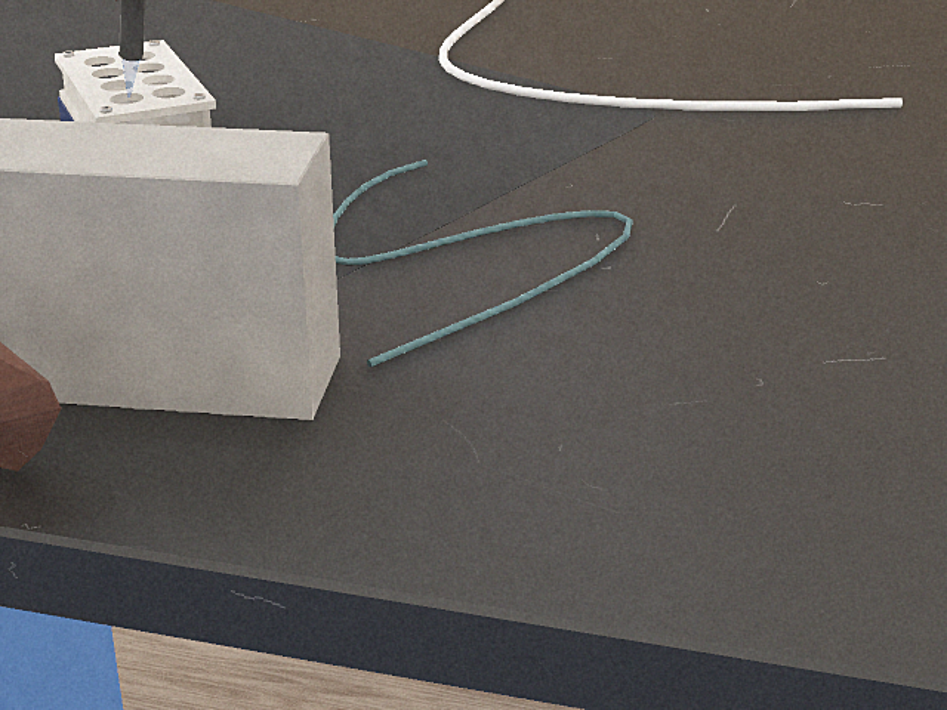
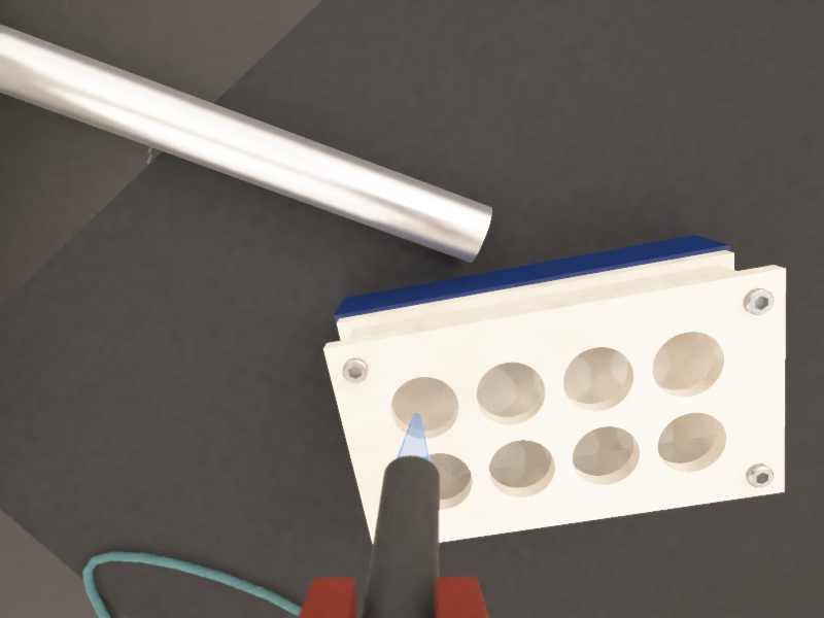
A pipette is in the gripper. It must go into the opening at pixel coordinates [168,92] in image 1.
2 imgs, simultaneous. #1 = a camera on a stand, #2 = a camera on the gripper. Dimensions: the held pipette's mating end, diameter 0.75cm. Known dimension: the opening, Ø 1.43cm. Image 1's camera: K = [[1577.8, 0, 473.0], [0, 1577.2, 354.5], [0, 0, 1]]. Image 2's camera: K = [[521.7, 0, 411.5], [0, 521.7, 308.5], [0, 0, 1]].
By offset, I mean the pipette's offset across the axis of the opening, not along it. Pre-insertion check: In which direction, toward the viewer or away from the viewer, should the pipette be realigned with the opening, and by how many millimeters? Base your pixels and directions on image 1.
Away from the viewer, 5.2 mm

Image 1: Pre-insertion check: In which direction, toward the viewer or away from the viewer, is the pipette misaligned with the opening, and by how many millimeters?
Toward the viewer, 5.2 mm

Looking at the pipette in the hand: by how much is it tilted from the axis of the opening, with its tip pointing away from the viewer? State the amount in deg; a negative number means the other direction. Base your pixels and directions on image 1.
+2

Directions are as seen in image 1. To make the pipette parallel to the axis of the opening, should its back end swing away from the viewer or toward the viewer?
away

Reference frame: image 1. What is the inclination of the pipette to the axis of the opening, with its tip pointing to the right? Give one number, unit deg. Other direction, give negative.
-8
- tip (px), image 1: (129, 96)
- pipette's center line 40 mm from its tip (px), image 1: (133, 4)
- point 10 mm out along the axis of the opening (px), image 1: (166, 69)
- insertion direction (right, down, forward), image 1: [0.00, 0.88, 0.48]
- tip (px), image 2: (416, 415)
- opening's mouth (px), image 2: (439, 482)
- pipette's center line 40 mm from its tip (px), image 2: (402, 590)
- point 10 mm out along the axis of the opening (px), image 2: (441, 511)
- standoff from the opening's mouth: 1.2 mm
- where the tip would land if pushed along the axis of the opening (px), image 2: (416, 413)
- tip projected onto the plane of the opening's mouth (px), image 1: (129, 99)

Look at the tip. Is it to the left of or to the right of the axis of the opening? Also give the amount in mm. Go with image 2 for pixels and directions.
left, 4.5 mm

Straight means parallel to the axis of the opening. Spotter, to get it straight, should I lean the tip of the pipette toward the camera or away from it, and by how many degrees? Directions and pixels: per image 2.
Away from the camera, 8°

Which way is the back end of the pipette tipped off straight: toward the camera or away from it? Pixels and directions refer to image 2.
The back end is tipped away from the camera.
